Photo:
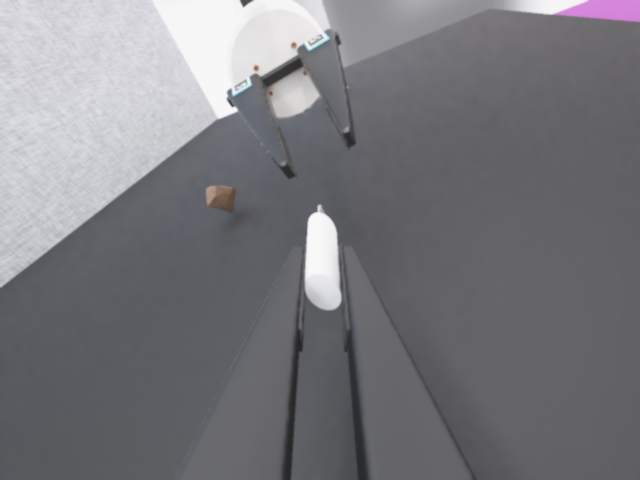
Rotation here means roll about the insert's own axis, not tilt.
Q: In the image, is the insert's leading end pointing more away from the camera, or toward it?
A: Away

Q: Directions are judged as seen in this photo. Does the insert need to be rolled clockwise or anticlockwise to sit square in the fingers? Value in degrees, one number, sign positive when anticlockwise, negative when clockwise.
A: -21

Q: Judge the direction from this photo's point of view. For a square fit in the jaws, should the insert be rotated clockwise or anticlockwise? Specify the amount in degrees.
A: Clockwise, 21 degrees
